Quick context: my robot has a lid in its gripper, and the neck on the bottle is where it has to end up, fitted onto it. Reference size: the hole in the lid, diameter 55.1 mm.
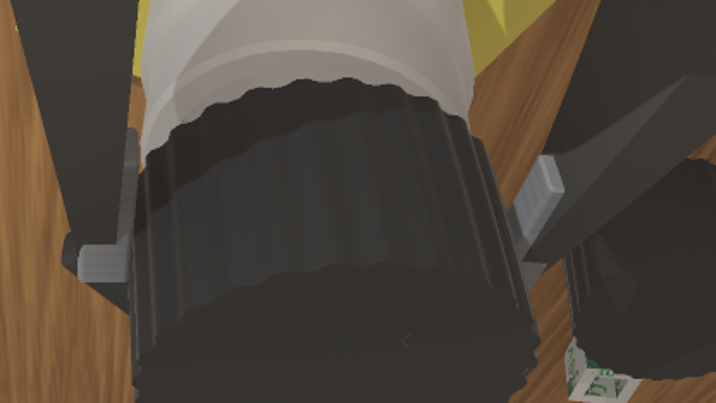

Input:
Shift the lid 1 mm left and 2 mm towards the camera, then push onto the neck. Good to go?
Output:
Not yet. Tilt the lid's back end 8.5 degrees left and 2.1 degrees towards the camera, pivoting on its leading end. Then make that move, and push it straight on.
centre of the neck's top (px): [306, 171]
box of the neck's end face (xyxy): [146, 50, 467, 267]
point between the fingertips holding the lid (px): [312, 269]
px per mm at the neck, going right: 6.2
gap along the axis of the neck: 7 mm
